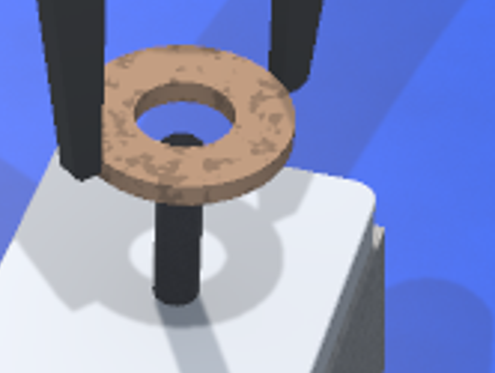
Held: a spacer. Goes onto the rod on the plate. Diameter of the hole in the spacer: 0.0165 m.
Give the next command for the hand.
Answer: It's lined up and straight, so slide it straight on.
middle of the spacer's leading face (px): [184, 134]
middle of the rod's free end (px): [181, 143]
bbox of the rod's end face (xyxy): [164, 132, 199, 154]
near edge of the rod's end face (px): [181, 154]
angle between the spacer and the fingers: 1°
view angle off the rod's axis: 51°
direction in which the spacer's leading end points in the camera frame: [-0.04, 0.66, 0.75]
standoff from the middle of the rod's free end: 2.2 mm
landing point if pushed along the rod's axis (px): [183, 145]
